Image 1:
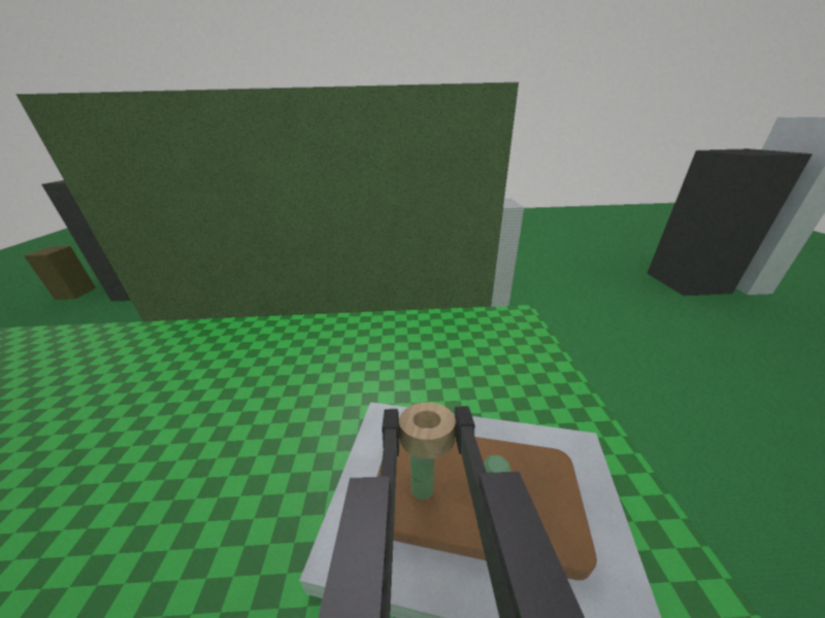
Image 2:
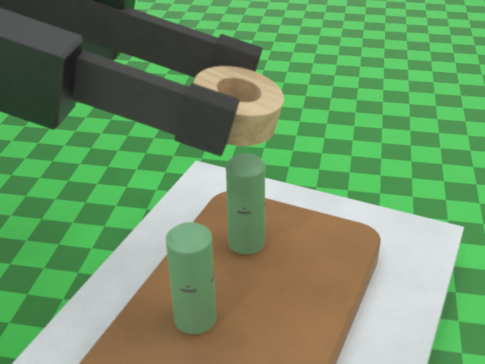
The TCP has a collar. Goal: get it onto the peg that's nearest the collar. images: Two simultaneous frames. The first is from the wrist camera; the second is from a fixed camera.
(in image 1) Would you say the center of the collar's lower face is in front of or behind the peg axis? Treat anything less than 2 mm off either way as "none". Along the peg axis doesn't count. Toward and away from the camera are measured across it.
In front
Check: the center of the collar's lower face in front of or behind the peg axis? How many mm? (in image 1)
4 mm in front
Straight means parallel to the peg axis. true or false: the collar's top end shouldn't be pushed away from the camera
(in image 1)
true
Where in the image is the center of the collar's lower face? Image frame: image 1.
[427, 437]
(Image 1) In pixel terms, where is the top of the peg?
[422, 452]
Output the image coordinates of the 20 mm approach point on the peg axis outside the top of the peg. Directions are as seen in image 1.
[421, 430]
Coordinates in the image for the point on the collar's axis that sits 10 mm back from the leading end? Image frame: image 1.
[427, 423]
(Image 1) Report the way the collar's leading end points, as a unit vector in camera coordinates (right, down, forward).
[0.03, 0.95, 0.32]
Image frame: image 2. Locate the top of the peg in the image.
[245, 161]
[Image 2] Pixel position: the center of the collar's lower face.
[232, 120]
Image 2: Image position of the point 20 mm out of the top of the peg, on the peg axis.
[244, 113]
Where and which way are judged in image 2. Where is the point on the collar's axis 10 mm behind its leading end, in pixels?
[237, 95]
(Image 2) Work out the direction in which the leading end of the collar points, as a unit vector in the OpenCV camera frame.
[-0.20, 0.77, 0.61]
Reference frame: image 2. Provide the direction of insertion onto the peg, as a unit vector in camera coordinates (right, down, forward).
[0.02, 0.81, 0.59]
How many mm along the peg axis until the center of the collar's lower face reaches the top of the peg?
19 mm
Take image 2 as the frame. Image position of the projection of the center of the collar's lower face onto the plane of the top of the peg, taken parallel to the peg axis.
[233, 164]
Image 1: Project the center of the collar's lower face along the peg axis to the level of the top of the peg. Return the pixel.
[427, 457]
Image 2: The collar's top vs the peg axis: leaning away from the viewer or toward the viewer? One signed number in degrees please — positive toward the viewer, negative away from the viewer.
3
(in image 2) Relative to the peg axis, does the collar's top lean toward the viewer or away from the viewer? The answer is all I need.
Toward
